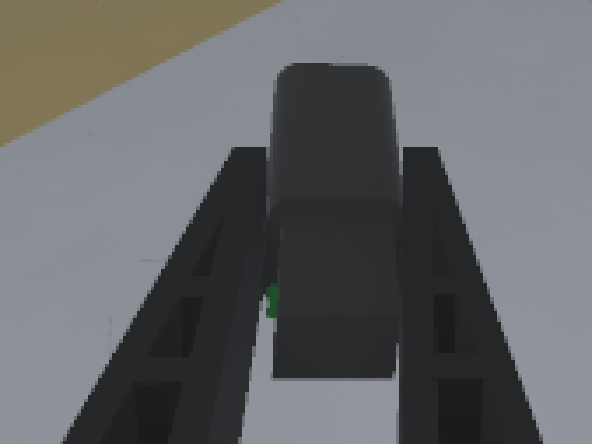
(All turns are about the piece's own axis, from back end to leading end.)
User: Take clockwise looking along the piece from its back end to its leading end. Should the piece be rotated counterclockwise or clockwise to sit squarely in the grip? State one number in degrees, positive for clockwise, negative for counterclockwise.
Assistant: -5
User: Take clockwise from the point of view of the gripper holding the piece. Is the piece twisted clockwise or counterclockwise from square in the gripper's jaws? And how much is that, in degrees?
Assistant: Clockwise, 5°
